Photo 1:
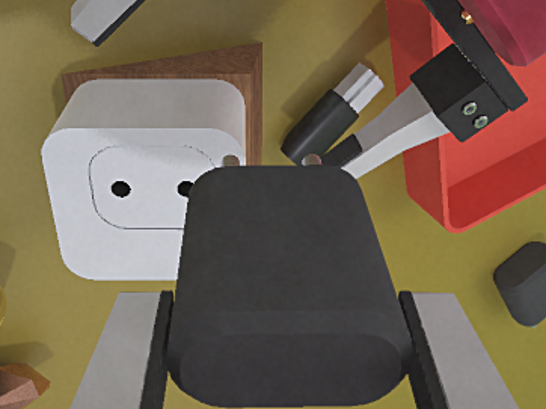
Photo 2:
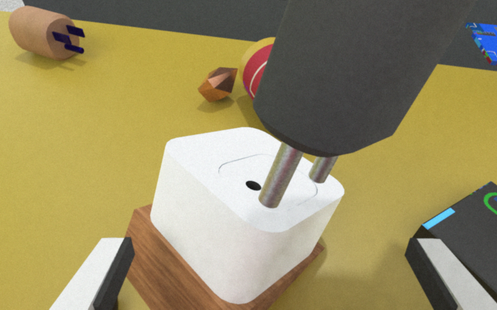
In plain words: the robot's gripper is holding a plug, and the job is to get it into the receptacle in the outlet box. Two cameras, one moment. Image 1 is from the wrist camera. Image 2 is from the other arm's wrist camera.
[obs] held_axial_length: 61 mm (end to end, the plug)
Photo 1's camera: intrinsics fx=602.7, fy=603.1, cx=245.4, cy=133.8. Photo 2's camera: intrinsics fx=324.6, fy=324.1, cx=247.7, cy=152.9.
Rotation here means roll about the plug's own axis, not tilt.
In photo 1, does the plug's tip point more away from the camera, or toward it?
Away
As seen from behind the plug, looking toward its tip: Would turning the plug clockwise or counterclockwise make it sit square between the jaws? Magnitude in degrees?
0.0 degrees
